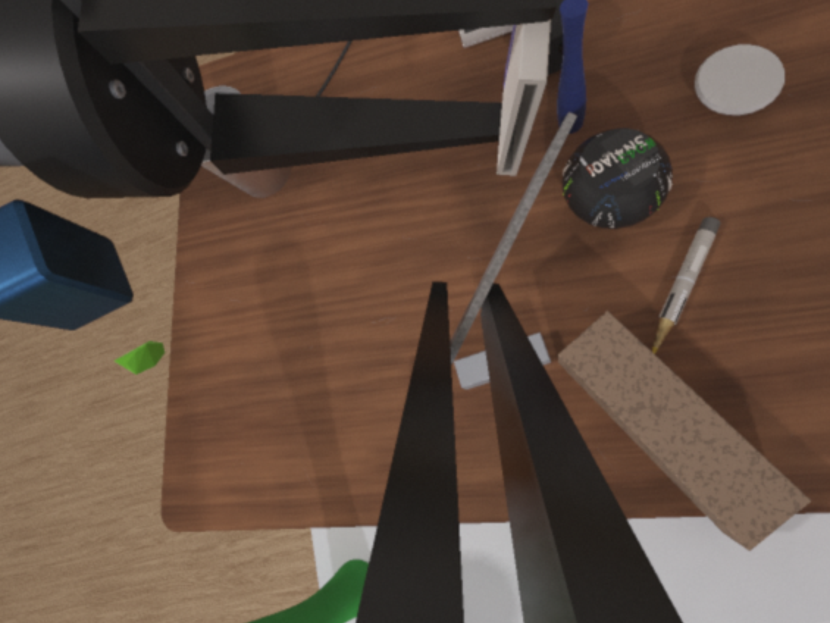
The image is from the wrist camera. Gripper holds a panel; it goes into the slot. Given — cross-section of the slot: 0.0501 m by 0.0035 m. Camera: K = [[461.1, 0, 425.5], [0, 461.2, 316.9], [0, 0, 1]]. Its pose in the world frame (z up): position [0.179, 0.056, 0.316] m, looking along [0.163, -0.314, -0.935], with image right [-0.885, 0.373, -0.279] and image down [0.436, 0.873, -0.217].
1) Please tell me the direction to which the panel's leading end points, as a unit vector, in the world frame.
[-0.79, -0.61, 0.07]

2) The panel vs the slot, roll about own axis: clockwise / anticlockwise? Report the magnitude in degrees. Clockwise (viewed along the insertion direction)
clockwise, 2 degrees

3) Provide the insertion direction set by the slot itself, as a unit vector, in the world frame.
[-0.49, -0.87, 0.04]

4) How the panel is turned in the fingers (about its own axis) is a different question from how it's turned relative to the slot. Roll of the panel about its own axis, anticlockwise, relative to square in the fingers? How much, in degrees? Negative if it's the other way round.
+2

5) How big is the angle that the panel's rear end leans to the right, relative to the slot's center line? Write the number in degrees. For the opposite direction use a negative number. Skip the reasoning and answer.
-22

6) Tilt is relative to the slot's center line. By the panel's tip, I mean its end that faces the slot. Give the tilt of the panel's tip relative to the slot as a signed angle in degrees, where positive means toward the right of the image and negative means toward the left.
+22°

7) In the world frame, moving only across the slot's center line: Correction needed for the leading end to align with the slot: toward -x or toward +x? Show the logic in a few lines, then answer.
Move to the right ≈ -11.1 mm, along [-0.87, 0.49, -0.10]
Move away from the viewer ≈ 0.8 mm, along [0.06, -0.08, -0.99]
x: -11.1 × -0.87 + 0.8 × 0.06 = 9.7 mm
So: +x

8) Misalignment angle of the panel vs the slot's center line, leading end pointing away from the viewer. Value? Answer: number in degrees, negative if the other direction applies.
-4

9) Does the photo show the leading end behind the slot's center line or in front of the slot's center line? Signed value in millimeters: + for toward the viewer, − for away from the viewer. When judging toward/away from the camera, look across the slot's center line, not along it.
+0.8
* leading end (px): (552, 149)
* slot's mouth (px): (517, 135)
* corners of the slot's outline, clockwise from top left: (524, 84), (538, 84), (511, 172), (502, 172)
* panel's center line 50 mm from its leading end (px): (479, 293)
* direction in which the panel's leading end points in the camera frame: [0.45, -0.89, 0.00]
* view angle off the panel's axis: 66 degrees
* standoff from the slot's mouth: 5.4 mm
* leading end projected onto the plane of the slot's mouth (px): (553, 134)
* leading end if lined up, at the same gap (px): (516, 151)
